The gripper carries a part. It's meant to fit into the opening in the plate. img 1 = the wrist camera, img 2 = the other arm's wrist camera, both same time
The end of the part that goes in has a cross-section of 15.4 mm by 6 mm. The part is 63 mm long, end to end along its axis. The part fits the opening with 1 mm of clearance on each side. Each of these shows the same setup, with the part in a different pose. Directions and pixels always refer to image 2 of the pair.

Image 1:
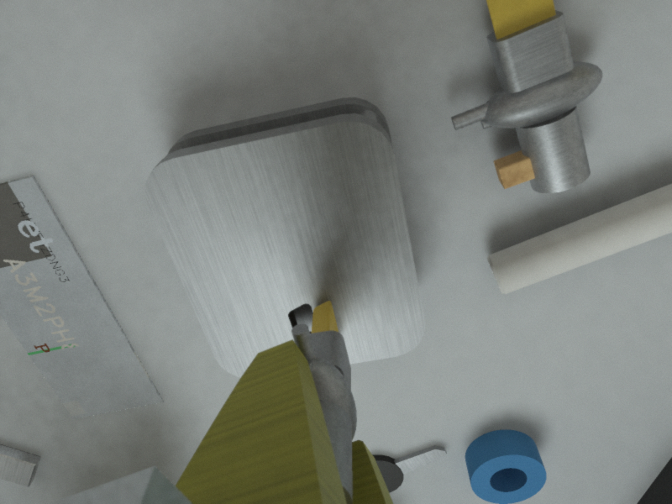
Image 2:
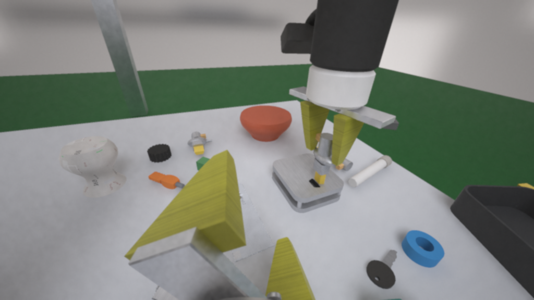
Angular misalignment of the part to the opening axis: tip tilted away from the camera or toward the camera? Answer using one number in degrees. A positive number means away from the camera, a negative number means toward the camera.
0
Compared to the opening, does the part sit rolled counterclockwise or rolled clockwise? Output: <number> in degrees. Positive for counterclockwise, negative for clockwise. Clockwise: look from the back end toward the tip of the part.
-2
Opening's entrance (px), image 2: (314, 183)
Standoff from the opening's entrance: 0.6 mm

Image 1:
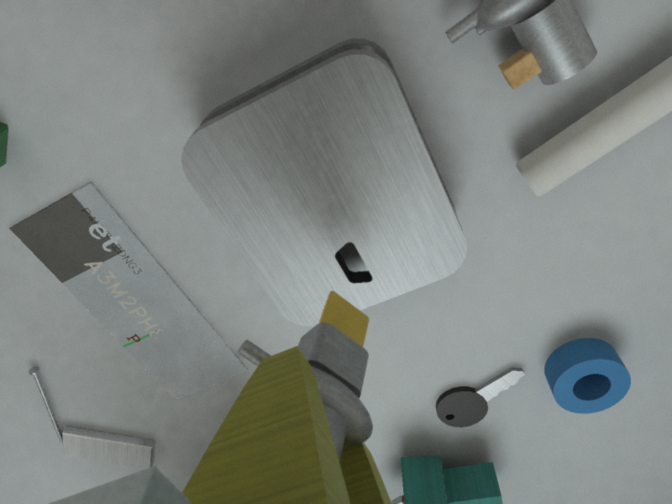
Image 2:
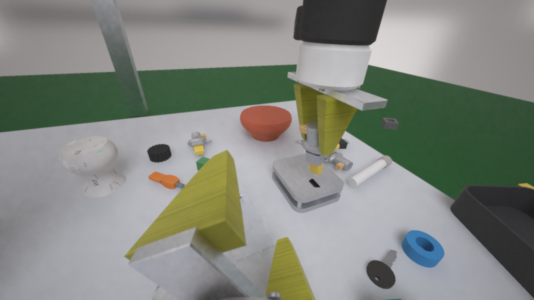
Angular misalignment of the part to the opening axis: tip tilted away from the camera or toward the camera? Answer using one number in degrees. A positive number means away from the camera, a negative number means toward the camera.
7
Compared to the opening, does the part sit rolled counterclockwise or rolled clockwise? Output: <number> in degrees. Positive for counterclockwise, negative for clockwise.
24
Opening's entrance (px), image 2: (314, 183)
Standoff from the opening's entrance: 20.3 mm

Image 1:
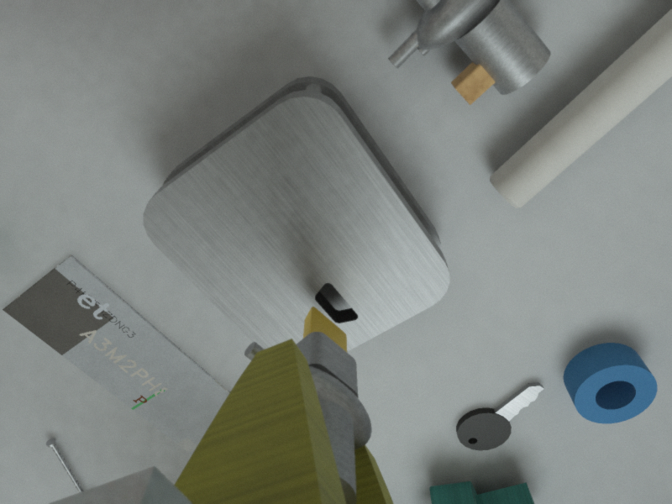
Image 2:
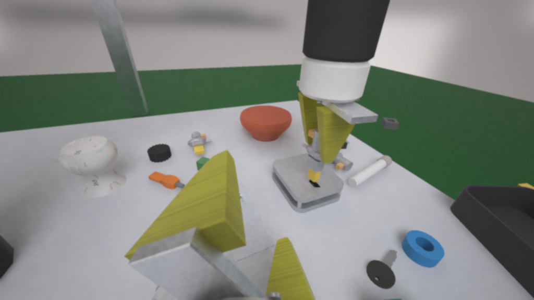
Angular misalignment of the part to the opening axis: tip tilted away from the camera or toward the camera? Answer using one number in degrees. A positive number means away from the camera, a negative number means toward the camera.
-3
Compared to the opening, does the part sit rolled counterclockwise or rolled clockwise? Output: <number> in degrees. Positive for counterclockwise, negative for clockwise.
9
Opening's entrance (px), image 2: (314, 183)
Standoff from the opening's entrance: 8.1 mm

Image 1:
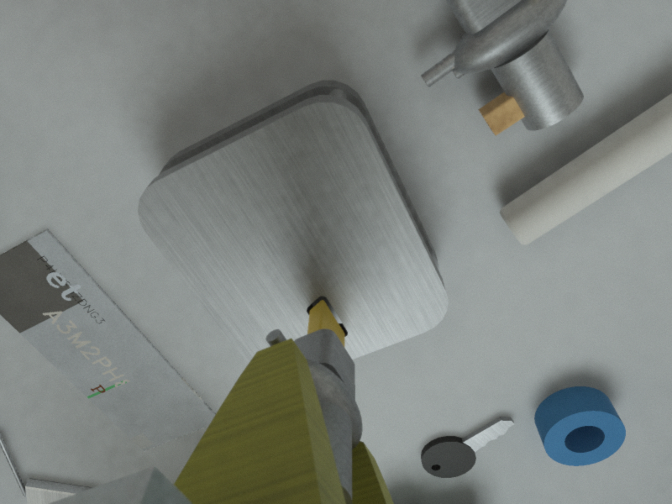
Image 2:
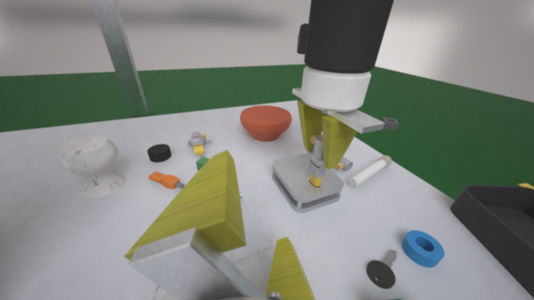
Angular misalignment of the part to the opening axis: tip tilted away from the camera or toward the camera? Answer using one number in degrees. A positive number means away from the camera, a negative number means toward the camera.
0
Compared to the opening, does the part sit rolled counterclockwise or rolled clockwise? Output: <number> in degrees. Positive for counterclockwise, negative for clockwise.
0
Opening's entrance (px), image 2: (314, 183)
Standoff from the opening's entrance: 0.2 mm

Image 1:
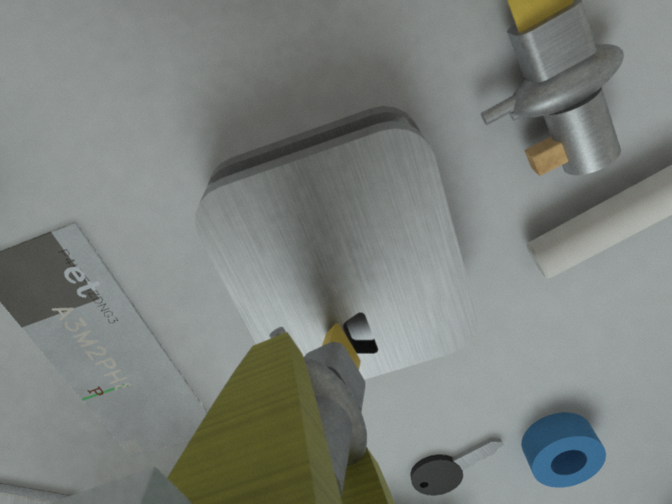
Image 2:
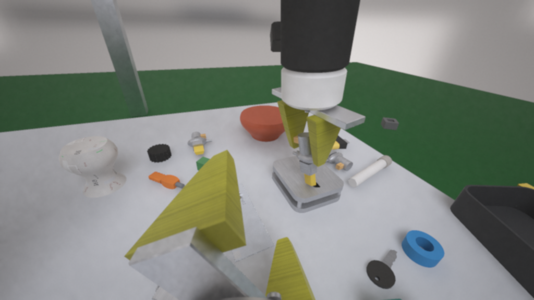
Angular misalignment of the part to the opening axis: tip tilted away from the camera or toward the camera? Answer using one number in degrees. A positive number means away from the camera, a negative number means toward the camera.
-6
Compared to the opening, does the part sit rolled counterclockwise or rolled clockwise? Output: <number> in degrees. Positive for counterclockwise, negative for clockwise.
11
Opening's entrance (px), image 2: (314, 183)
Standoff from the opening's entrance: 1.8 mm

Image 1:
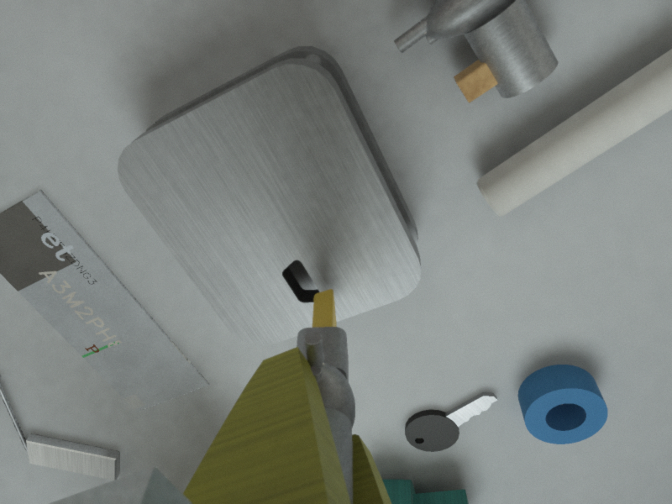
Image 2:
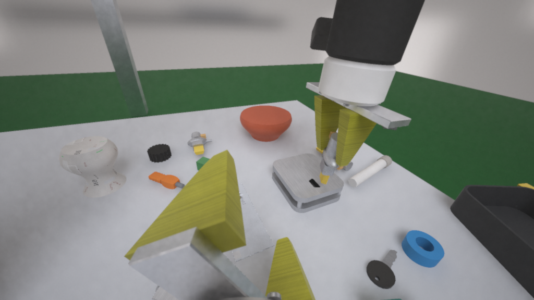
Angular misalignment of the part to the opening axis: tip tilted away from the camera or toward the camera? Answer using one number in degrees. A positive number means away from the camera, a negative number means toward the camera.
6
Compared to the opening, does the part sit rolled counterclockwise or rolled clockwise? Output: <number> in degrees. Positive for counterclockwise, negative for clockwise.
-24
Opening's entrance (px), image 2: (314, 183)
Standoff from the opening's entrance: 8.6 mm
